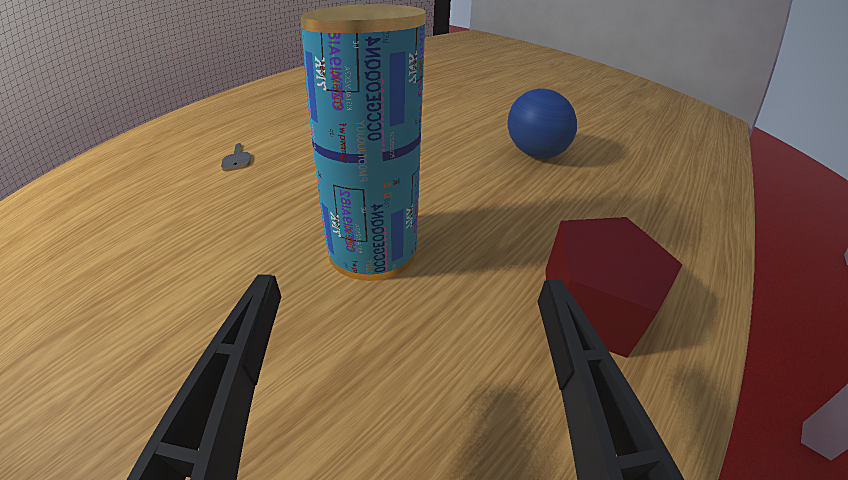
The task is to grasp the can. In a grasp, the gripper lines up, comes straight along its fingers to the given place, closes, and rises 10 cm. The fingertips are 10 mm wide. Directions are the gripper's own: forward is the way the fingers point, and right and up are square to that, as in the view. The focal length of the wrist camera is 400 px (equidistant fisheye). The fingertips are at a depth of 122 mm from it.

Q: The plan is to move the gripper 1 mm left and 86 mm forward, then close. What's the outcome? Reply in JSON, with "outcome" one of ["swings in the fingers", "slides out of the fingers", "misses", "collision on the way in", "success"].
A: {"outcome": "collision on the way in"}

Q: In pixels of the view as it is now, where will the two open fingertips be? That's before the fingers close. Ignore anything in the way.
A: [323, 154] and [495, 158]

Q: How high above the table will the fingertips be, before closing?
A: 67 mm

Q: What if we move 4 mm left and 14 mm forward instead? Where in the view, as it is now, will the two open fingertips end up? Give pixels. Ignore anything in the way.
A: [277, 255] and [519, 260]

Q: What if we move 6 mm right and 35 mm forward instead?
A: [316, 219] and [534, 223]

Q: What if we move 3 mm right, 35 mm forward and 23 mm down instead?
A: [317, 262] and [516, 266]

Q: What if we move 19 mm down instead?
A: [290, 323] and [527, 327]

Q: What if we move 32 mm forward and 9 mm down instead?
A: [302, 242] and [516, 246]

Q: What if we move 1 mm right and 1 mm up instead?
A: [280, 284] and [543, 289]

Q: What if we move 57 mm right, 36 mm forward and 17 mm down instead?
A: [450, 252] and [631, 255]

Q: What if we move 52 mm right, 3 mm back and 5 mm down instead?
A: [444, 308] and [668, 303]
